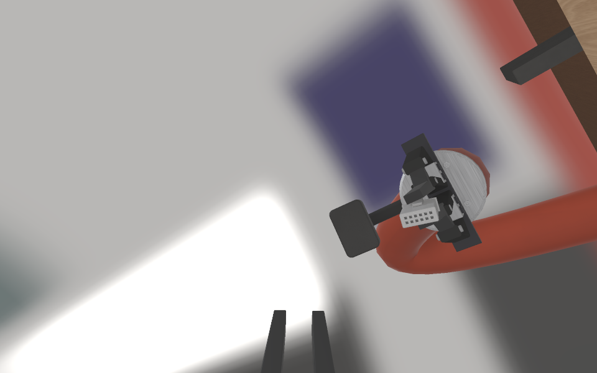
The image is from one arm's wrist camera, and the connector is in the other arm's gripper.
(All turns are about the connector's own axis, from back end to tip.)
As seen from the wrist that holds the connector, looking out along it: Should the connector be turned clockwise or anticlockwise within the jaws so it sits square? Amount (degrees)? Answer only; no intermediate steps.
12° clockwise
